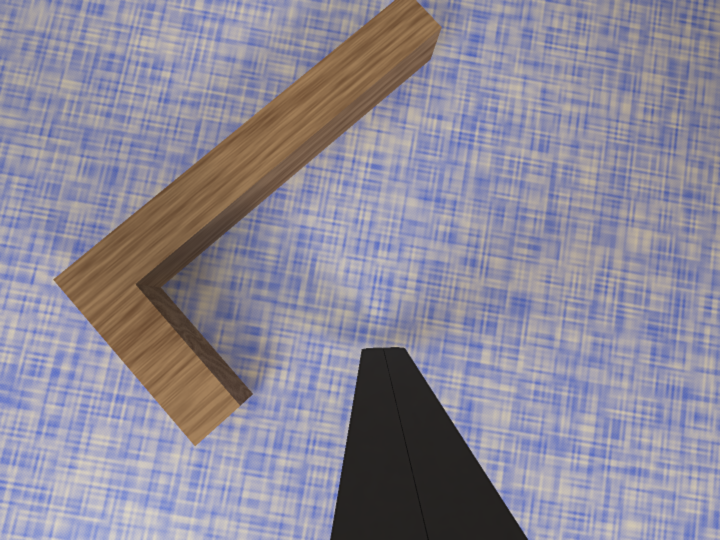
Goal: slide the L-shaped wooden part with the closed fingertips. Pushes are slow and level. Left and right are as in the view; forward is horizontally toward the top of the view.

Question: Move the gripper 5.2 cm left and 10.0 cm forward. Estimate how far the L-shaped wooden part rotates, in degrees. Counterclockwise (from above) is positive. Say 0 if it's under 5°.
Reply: 28
